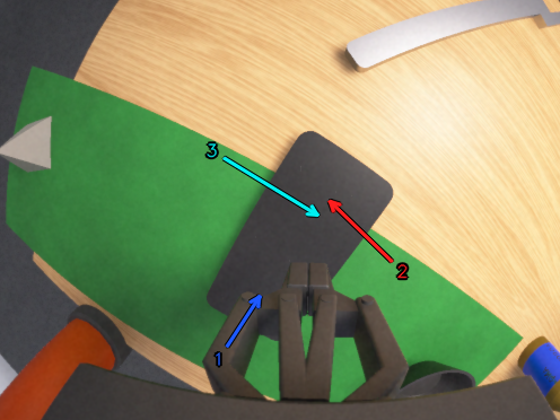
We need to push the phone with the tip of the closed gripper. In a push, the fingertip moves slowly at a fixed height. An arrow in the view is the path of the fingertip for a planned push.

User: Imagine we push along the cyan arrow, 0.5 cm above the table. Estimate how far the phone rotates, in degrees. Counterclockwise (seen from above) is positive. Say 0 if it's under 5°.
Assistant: -28
